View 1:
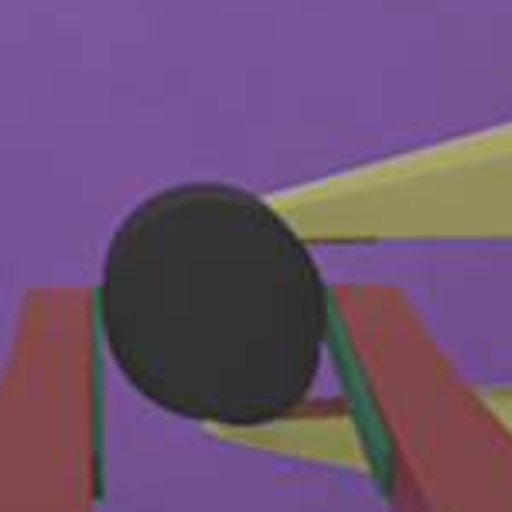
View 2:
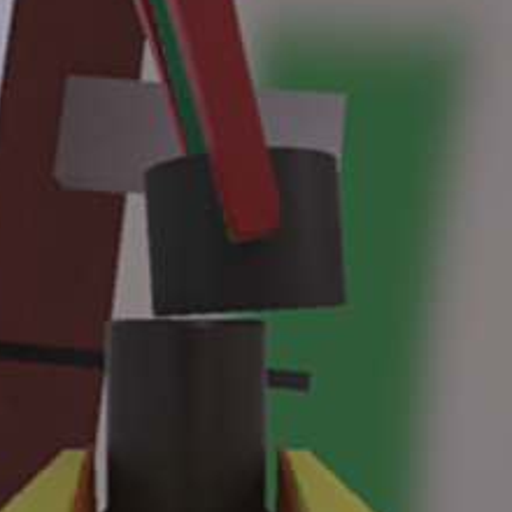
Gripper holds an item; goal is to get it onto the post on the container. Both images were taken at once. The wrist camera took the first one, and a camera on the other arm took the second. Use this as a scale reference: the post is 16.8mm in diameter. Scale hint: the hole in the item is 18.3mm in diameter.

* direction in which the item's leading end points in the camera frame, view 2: [0.06, 1.00, -0.02]
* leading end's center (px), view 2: (248, 311)

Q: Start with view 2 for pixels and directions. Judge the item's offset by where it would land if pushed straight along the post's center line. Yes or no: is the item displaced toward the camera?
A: No

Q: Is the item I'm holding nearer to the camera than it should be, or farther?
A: It's farther than it should be.
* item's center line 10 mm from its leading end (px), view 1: (210, 300)
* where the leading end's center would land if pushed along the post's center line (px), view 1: (203, 281)
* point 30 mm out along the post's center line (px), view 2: (186, 35)
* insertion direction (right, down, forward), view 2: [0.00, 1.00, 0.00]
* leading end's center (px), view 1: (203, 282)
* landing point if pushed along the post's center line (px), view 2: (248, 319)
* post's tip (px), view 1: (242, 348)
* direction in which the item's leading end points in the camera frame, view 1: [0.06, -0.04, 1.00]
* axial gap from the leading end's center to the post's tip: 0.8 mm

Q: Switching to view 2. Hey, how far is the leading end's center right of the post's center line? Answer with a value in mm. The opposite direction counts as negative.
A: 6.8

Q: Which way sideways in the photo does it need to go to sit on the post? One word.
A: left

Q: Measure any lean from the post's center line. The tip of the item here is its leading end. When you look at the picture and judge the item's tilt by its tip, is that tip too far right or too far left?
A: The tip is too far right.

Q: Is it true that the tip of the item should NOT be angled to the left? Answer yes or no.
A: no
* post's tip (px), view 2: (186, 319)
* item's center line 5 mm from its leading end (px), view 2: (245, 267)
